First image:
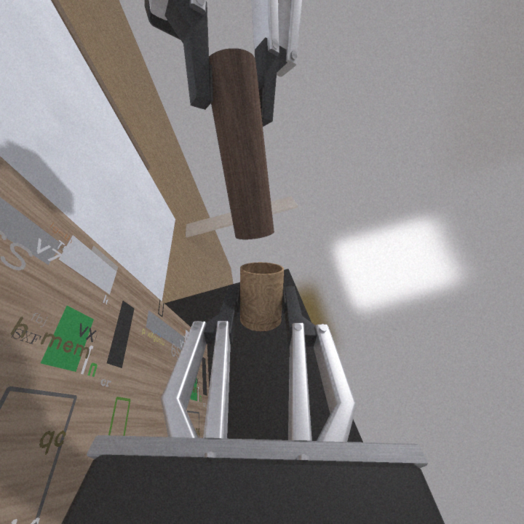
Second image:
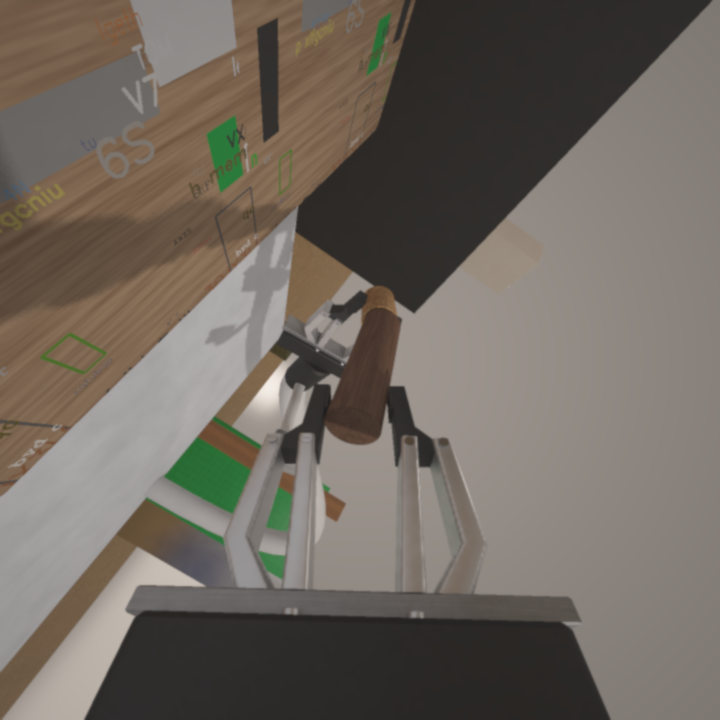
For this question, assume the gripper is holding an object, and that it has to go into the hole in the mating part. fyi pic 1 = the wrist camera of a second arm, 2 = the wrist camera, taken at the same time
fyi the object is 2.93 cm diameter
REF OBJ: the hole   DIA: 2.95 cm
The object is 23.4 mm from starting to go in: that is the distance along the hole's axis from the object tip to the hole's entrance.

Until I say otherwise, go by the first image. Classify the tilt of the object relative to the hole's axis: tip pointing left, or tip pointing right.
right
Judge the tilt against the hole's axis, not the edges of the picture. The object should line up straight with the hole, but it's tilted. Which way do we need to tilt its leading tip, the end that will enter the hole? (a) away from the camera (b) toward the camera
b
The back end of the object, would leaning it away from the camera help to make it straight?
Yes
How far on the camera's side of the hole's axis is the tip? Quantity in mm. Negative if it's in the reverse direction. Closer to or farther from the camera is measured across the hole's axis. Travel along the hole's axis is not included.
-9.2
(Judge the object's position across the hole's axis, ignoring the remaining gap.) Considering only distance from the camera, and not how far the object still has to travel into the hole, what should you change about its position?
Move it closer to the camera
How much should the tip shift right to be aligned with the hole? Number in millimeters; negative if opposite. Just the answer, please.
+5.9
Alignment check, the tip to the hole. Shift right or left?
right
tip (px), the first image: [254, 234]
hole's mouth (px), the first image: [262, 267]
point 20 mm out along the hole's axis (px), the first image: [262, 240]
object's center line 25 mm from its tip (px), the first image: [249, 199]
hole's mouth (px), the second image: [379, 322]
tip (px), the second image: [381, 325]
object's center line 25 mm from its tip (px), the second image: [376, 343]
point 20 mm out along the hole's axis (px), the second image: [380, 335]
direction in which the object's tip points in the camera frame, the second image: [0.21, -0.60, 0.77]
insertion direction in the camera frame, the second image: [0.02, -0.61, 0.79]
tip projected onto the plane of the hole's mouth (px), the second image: [380, 311]
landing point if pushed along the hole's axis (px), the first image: [254, 264]
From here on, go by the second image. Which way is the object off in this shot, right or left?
It's off to the right.
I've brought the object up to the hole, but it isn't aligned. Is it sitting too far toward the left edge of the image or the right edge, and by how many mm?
The right edge, 1.6 mm
